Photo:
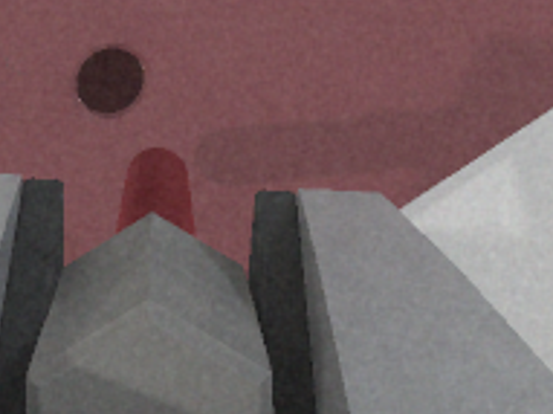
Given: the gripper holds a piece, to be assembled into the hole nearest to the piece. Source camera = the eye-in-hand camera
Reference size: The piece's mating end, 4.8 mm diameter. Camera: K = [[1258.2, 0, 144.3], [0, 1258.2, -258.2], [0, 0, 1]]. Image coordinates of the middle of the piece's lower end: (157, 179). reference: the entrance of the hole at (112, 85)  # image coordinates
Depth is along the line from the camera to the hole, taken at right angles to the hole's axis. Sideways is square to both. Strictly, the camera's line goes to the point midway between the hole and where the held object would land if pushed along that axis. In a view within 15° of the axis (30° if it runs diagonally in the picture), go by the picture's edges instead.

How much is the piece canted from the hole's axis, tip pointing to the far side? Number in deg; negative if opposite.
+13

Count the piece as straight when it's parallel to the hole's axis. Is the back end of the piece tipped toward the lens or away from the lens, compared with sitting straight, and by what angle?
Toward the lens, 13°

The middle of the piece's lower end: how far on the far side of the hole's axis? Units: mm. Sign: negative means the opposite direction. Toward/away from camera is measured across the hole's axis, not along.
+6.1

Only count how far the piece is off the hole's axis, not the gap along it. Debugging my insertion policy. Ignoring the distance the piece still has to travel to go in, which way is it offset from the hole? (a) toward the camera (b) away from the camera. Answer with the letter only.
b

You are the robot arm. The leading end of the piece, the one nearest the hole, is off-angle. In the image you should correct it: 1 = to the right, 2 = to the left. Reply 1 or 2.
2
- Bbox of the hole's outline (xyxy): [77, 49, 146, 120]
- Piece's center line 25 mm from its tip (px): (155, 251)
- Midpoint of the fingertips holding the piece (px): (154, 290)
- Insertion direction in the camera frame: [-0.14, 0.01, 0.99]
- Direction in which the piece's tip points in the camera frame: [0.01, 0.18, 0.98]
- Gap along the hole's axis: 7.0 mm
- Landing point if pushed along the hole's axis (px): (144, 150)
